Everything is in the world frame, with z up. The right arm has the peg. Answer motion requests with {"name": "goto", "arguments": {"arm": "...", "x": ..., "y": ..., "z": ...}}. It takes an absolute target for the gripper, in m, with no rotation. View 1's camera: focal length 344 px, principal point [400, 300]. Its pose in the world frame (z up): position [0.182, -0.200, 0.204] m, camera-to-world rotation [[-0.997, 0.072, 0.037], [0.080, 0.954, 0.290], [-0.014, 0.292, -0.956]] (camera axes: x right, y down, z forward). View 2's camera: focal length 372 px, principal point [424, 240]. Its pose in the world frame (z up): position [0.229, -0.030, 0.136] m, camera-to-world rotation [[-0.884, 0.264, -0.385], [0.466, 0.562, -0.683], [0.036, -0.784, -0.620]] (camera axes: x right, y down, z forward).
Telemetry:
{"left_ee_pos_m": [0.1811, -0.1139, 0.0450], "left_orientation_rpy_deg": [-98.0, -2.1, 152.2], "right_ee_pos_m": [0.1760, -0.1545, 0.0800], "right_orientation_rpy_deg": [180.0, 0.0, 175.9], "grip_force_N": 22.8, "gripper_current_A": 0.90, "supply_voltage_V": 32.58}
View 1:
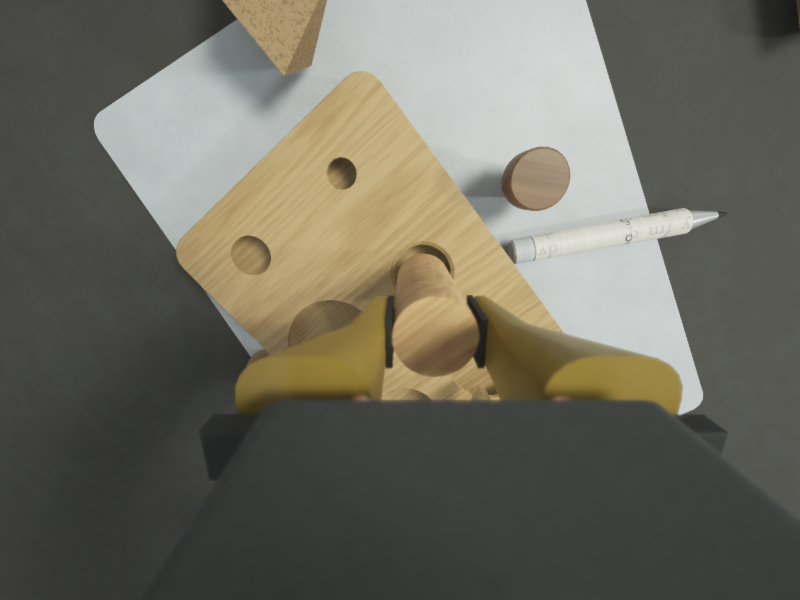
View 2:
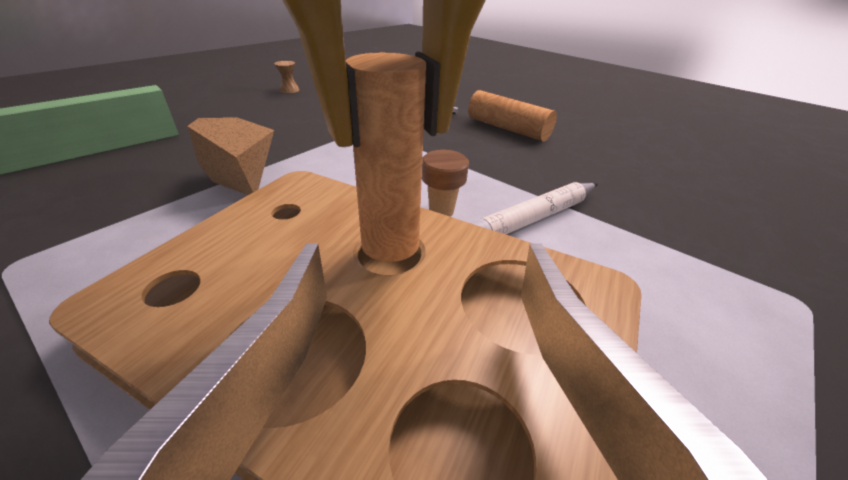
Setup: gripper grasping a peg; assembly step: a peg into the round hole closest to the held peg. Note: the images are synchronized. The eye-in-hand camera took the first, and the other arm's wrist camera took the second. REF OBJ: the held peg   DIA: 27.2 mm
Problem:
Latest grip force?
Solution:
22.8 N
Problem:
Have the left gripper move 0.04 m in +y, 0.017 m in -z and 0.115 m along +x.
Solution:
{"name": "goto", "arguments": {"arm": "left", "x": 0.2961, "y": -0.0739, "z": 0.0280}}
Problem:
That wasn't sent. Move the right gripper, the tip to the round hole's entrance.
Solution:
{"name": "goto", "arguments": {"arm": "right", "x": 0.1758, "y": -0.1562, "z": 0.0737}}
